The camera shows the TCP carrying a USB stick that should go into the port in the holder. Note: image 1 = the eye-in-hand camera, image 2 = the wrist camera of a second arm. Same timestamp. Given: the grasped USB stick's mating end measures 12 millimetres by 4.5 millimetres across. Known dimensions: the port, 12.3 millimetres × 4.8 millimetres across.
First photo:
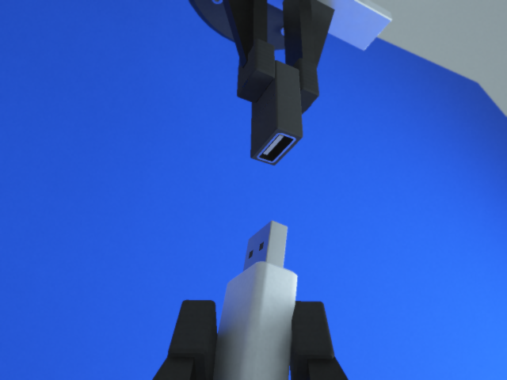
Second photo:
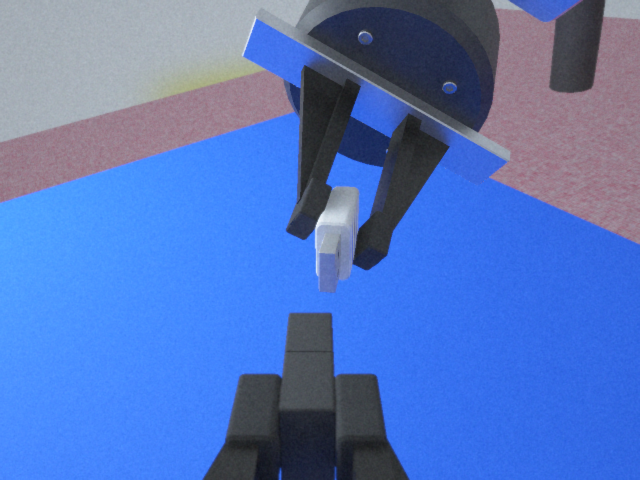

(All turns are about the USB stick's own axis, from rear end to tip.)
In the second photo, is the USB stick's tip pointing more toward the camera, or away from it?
Toward
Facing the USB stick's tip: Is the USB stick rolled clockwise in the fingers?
No
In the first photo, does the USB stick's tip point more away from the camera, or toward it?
Away
